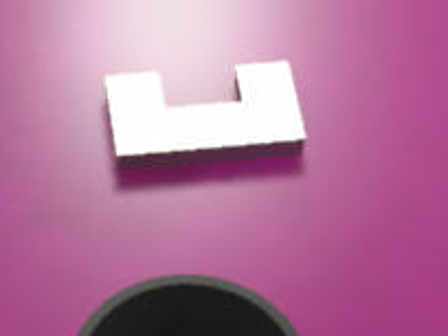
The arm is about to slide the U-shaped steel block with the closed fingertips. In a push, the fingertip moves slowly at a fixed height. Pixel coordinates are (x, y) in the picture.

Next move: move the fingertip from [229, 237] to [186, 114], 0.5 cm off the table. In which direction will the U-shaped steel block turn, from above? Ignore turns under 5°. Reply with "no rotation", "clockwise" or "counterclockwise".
clockwise
